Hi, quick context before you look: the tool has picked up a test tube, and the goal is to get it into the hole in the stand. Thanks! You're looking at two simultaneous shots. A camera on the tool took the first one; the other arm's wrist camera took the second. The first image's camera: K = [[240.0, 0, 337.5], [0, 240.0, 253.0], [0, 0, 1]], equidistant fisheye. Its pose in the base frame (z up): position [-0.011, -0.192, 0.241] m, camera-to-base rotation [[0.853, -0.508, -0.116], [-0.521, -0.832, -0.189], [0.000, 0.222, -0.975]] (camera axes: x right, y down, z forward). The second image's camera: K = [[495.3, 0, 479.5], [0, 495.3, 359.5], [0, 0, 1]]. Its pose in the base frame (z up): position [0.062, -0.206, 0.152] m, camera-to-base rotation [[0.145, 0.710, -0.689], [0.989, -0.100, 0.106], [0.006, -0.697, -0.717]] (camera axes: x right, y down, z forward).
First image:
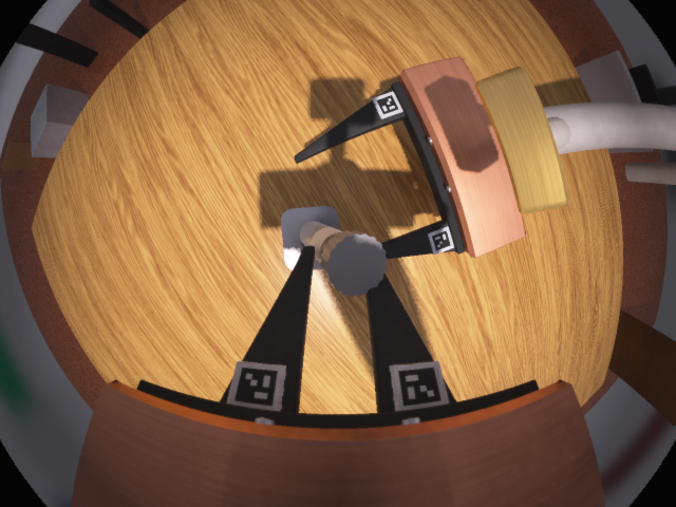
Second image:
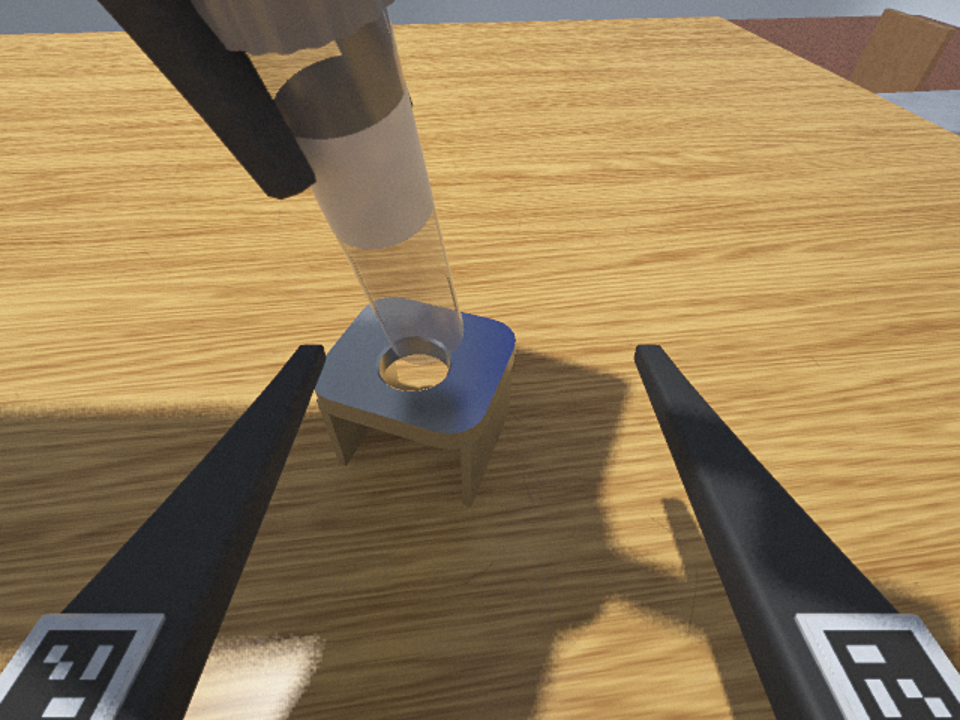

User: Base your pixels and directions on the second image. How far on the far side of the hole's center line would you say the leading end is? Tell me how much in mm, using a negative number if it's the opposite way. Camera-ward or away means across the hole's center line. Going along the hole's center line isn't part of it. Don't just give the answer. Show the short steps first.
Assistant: Leading end at (427, 333), hole at (414, 362)
Gap along the axis ≈ 14.6 mm
Pushed straight in, it lands at (430, 369)
Its miss has a component of 9.0 px toward the camera
Scale that way ≈ 2.38 px/mm
Offset = 9.0 / 2.38 = 3.8 mm
So: -3.8
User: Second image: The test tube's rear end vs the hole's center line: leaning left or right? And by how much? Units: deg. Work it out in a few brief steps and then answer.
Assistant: Leading end at (427, 333)
50 mm back along its center line: (377, 197)
If it were straight, that would be at (410, 156)
The difference has a component of 37.3 px left
At about 5.06 px/mm, that's 37.3 / 5.06 = 7.4 mm
Its rear end leans asin(7.4 / 50) = 9° that way, so its leading end points right
So: left, 9 degrees
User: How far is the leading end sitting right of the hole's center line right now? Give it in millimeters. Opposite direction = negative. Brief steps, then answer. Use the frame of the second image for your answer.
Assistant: Leading end at (427, 333), hole at (414, 362)
Gap along the axis ≈ 14.6 mm
Pushed straight in, it lands at (430, 369)
Its miss has a component of 15.5 px right
Scale that way ≈ 3.32 px/mm
Offset = 15.5 / 3.32 = 4.7 mm
So: 4.7
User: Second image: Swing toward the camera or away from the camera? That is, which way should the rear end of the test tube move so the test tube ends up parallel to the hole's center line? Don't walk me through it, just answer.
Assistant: away
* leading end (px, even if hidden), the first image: (312, 234)
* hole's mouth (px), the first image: (314, 239)
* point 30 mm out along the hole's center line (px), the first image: (309, 245)
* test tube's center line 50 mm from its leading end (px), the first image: (329, 245)
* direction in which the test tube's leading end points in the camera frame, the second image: [0.10, 0.48, 0.87]
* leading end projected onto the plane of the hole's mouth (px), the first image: (314, 232)
